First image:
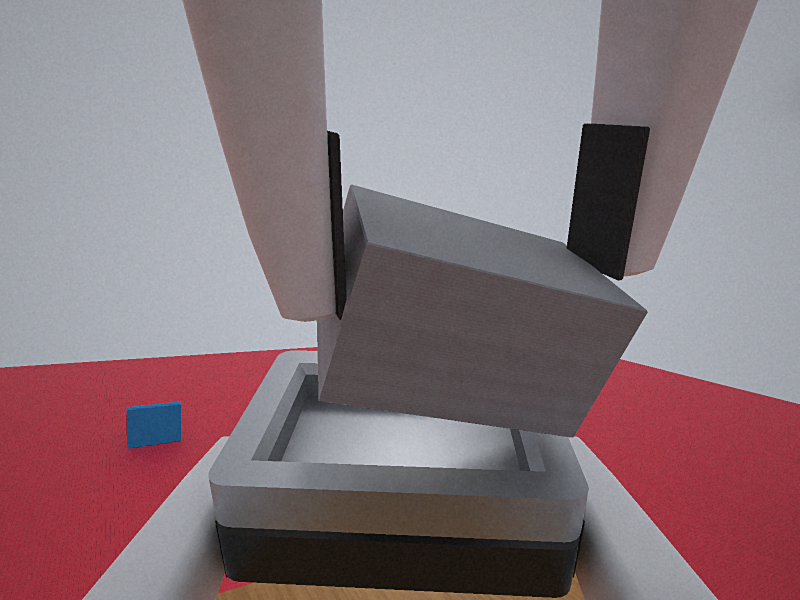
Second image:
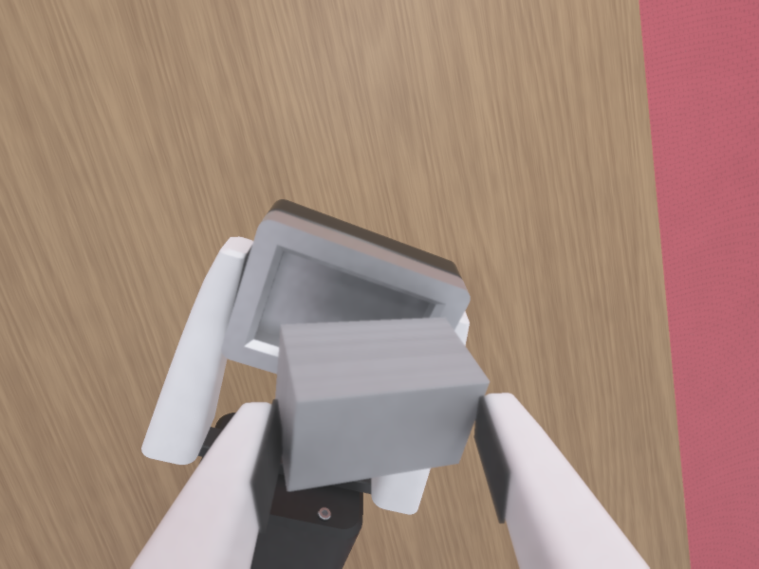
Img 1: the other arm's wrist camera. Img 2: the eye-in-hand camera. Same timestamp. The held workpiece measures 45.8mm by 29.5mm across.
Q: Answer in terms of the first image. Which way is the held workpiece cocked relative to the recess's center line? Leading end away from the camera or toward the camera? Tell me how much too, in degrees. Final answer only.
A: 2° away

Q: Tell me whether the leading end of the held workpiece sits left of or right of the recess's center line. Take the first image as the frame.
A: right

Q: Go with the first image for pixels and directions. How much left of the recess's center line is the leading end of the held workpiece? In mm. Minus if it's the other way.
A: -7

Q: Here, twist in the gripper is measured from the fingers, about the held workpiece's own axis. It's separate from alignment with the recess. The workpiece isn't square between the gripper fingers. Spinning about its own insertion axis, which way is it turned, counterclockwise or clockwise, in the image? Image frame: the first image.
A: clockwise

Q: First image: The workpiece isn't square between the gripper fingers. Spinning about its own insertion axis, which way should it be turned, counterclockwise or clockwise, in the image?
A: counterclockwise

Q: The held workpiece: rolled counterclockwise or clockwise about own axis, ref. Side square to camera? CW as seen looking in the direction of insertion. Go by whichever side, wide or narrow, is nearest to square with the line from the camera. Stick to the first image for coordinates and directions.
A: counterclockwise

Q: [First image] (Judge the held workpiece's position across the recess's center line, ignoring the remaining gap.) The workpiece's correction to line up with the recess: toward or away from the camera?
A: Away

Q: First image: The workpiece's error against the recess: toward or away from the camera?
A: Toward

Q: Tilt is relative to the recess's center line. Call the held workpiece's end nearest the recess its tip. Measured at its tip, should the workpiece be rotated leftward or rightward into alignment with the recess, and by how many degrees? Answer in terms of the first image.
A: Rightward, 18°

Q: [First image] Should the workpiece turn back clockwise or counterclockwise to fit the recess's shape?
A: clockwise
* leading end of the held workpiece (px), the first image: (435, 369)
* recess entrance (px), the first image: (401, 407)
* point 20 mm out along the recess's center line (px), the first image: (401, 319)
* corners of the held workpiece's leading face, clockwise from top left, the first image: (316, 308), (512, 347), (572, 438), (318, 402)
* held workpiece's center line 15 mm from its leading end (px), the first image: (463, 301)
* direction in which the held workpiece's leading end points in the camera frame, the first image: [-0.30, 0.86, 0.40]
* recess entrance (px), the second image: (343, 325)
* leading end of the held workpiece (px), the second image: (359, 362)
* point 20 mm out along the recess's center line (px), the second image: (340, 363)
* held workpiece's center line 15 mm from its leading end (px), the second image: (375, 401)
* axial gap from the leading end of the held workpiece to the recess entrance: 11 mm
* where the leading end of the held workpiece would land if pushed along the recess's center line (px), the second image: (360, 341)
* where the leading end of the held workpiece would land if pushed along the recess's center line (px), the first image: (433, 418)
